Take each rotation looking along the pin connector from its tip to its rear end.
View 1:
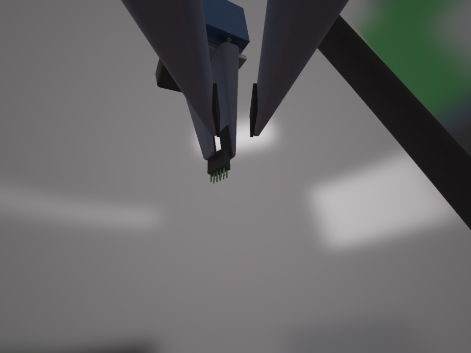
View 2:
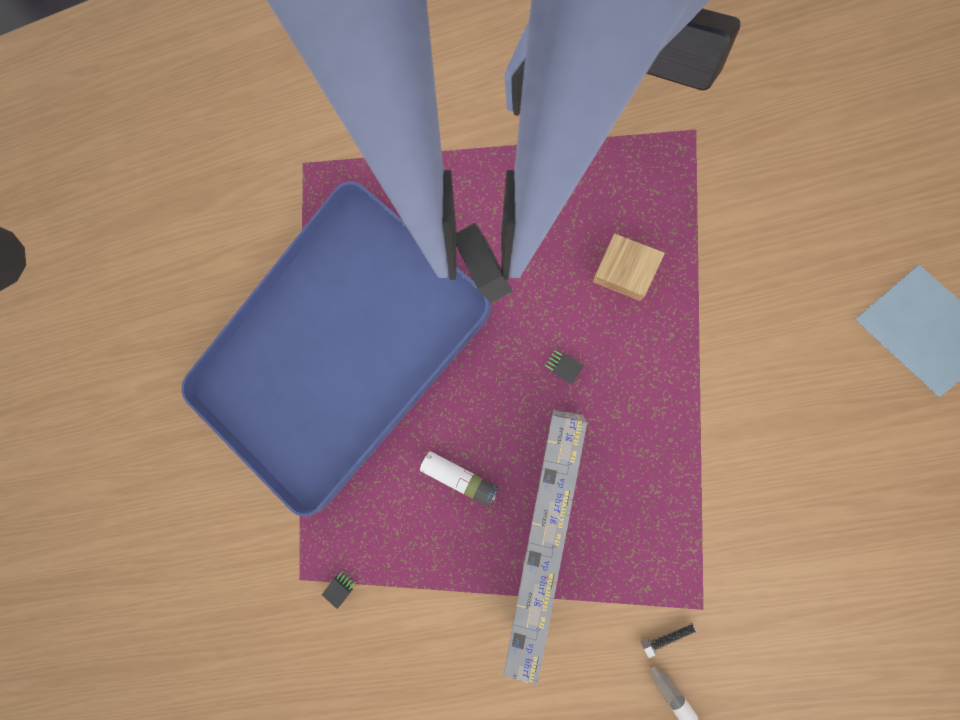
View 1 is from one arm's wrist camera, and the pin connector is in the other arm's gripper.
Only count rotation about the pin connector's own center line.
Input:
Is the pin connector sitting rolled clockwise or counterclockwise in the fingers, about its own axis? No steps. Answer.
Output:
Clockwise
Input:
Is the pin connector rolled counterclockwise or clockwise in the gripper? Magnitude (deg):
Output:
Clockwise, 26°
